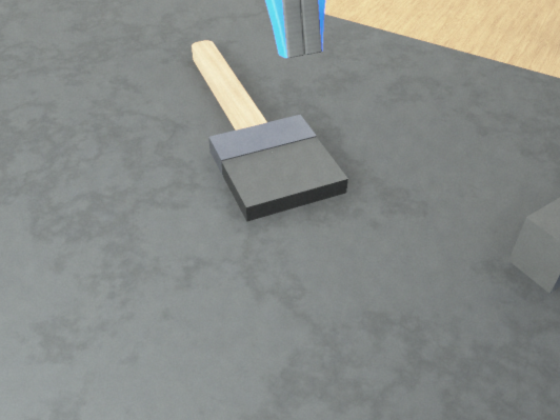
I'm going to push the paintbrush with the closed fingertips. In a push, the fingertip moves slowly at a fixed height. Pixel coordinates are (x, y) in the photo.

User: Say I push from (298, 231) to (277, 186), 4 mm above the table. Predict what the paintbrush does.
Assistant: It slides along with almost no turn.
